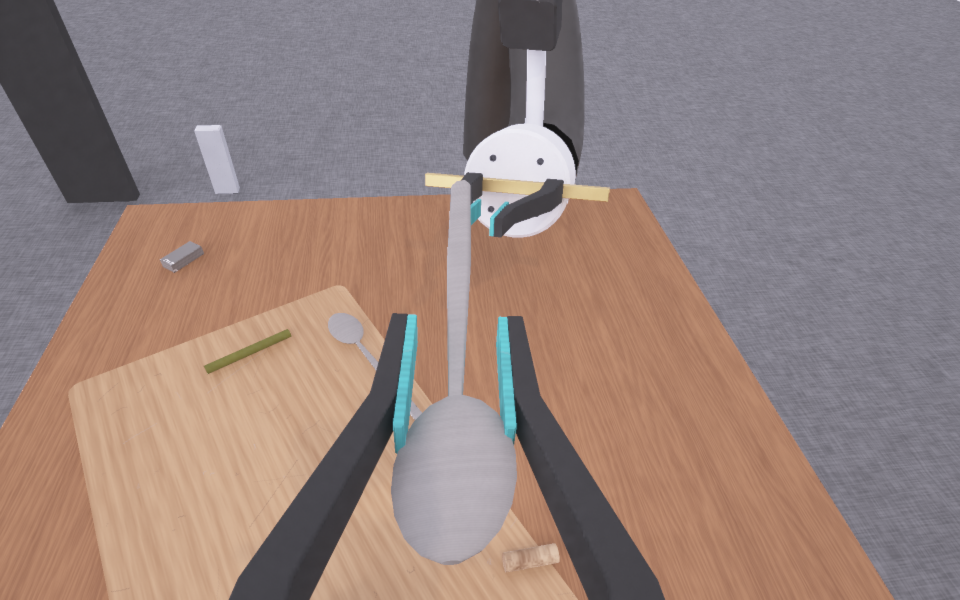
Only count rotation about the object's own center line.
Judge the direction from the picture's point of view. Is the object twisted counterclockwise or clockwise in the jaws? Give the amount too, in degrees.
Counterclockwise, 12°
